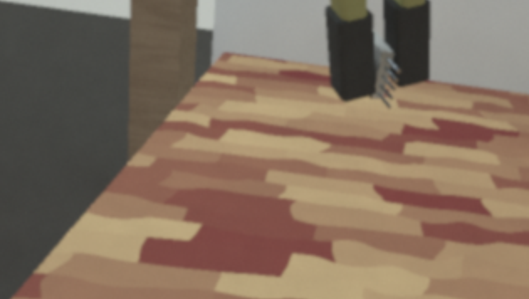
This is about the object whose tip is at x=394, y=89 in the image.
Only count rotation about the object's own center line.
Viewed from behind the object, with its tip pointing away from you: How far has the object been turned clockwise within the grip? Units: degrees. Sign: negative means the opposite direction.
-15
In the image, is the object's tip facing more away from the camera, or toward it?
toward
